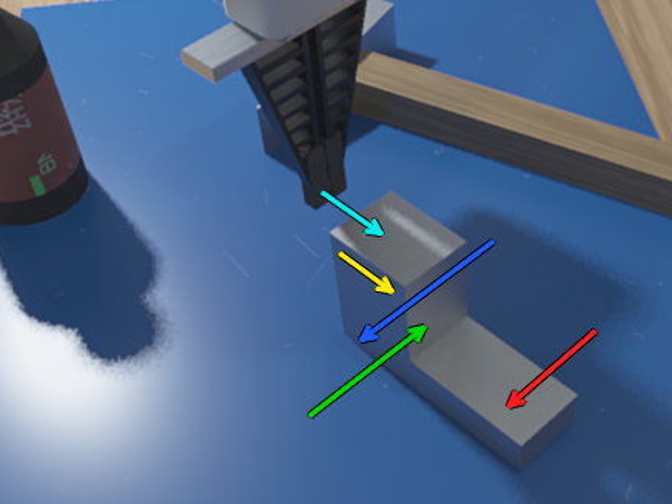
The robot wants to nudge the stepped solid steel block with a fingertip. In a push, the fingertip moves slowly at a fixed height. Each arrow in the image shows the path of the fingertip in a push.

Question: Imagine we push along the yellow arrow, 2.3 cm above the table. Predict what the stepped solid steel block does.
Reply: It slides along with almost no turn.

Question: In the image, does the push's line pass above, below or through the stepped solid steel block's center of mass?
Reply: Through it

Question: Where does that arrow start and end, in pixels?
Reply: From (340, 254) to (391, 290)
